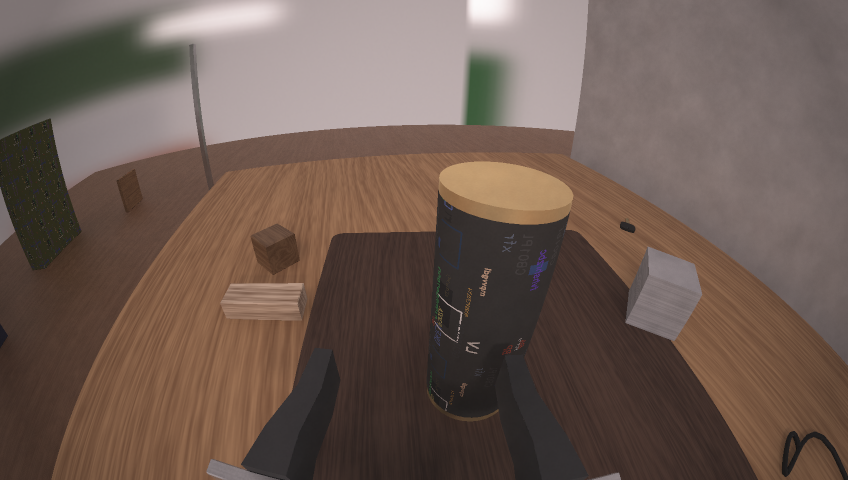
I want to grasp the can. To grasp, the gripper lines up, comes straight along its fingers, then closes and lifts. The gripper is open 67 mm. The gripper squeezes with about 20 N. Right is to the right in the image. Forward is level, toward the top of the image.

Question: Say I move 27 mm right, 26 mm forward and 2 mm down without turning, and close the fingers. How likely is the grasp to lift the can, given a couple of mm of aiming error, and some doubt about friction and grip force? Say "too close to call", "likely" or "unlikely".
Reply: too close to call
